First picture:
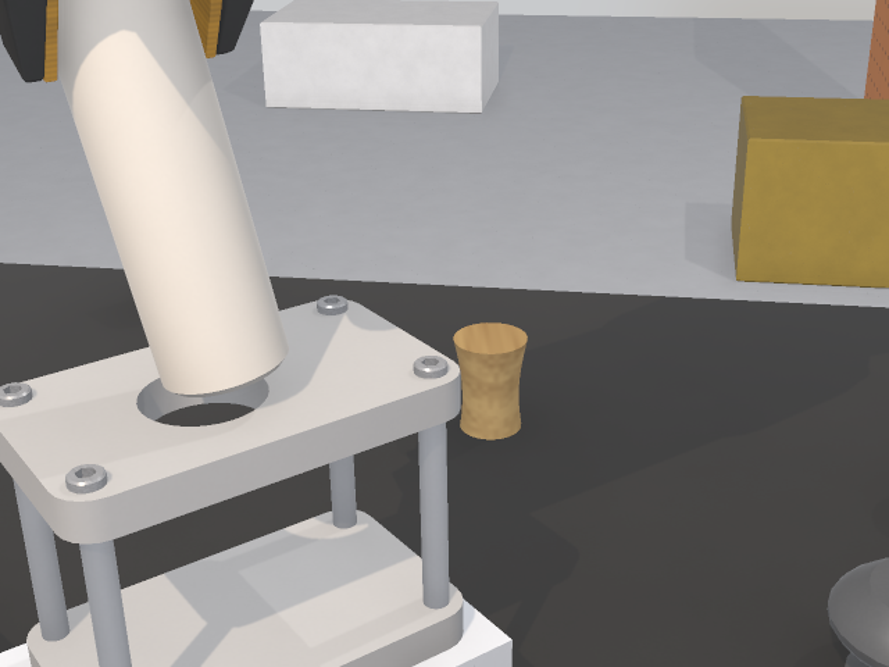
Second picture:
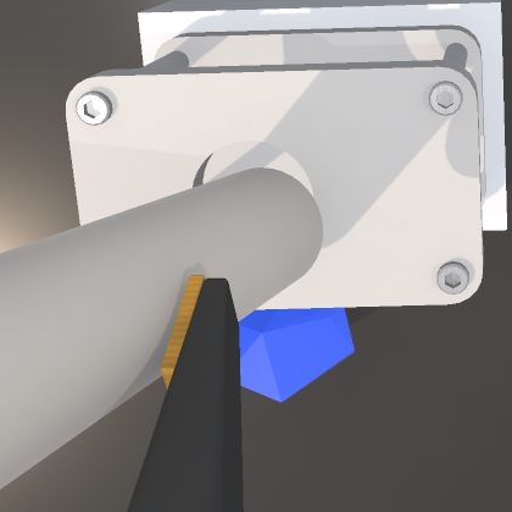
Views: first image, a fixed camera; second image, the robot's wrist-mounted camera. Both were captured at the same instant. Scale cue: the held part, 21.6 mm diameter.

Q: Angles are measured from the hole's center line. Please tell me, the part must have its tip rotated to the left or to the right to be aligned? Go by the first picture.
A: To the left.
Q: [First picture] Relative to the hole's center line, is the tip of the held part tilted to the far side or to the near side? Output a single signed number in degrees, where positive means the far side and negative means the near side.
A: -4
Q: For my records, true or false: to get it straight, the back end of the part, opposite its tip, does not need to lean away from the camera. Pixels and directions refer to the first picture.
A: True
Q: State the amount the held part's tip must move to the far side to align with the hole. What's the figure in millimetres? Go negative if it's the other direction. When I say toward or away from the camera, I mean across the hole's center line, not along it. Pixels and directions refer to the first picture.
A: 2.0
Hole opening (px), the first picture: [203, 394]
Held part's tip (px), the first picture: [227, 370]
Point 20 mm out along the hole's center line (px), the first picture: [191, 285]
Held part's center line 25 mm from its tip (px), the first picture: [184, 229]
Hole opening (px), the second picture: [252, 199]
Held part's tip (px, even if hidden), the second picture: [266, 227]
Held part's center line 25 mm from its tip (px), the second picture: [207, 257]
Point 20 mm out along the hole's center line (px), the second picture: [224, 236]
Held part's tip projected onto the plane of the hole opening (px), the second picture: [272, 218]
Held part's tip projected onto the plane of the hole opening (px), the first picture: [230, 397]
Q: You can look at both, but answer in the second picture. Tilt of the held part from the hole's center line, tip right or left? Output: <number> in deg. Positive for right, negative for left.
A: 8
